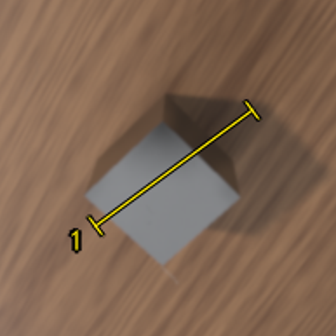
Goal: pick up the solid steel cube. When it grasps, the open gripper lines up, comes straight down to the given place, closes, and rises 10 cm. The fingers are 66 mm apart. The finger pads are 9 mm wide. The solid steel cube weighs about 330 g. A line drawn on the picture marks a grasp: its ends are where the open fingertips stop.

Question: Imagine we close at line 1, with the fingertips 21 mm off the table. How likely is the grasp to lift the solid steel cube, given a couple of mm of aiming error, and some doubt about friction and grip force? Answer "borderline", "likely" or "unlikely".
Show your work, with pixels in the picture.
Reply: Open fingertips: (95, 226) and (252, 110)
Way in: clear.
The fingers overlap it by 13 mm from their tips.
Width at the pads: 35 mm
Once gripped, the pads press on it head-on.
Weight: about 330 g
Center of mass: (163, 176), 1 mm horizontally from the middle of where it's gripped
The pads can hold that.
Answer: likely
